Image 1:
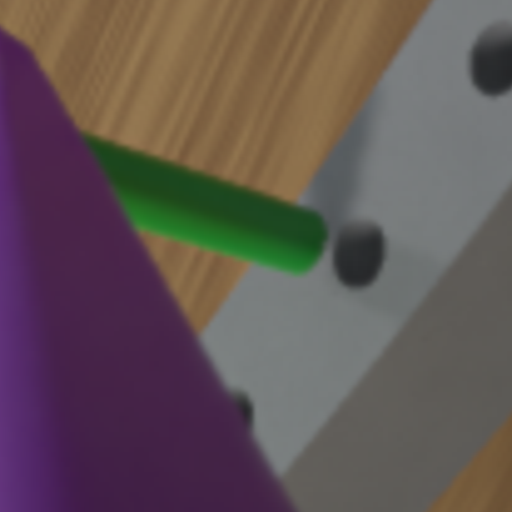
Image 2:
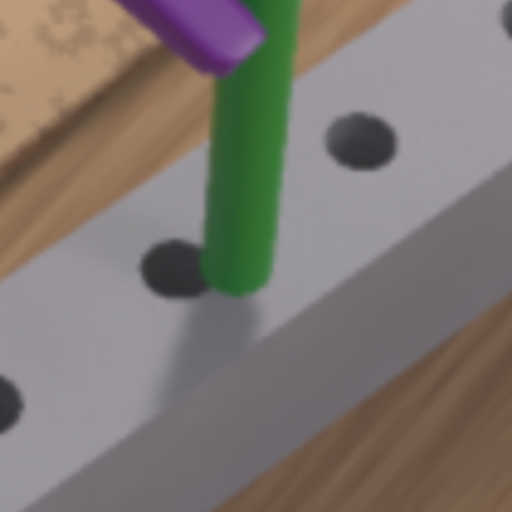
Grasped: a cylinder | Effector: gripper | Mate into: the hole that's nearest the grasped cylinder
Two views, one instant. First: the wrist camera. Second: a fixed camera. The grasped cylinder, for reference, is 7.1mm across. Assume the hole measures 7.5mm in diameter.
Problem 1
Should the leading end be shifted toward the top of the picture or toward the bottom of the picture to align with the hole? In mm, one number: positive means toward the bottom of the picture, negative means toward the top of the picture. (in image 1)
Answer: 0
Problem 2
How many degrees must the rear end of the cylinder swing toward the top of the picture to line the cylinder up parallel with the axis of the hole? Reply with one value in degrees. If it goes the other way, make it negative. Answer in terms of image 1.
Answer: -4.6
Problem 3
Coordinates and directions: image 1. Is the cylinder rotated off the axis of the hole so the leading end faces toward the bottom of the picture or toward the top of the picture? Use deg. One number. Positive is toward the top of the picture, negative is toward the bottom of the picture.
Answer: -4.6
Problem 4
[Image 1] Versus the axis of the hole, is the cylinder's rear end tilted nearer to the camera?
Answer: Yes
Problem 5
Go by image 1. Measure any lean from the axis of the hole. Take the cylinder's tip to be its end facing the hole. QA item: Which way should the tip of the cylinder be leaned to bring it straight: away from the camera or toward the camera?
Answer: The tip should be leaned 2.4° toward the camera.
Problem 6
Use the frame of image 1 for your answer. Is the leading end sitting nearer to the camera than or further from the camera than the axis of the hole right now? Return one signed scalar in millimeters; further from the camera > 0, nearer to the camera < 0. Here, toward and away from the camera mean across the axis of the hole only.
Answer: 6
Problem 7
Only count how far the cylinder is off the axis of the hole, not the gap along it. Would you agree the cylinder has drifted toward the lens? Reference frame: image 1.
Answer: No
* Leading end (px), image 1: [301, 241]
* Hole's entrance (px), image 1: [359, 253]
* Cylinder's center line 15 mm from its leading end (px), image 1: [201, 209]
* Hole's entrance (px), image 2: [177, 269]
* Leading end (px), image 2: [237, 265]
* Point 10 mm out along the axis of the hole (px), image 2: [186, 208]
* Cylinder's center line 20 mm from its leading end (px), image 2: [247, 148]
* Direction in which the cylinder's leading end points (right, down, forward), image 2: [0.07, 0.43, 0.90]
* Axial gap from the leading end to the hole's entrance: 3 mm
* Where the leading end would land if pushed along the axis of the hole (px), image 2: [233, 283]
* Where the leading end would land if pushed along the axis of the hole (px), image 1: [321, 245]
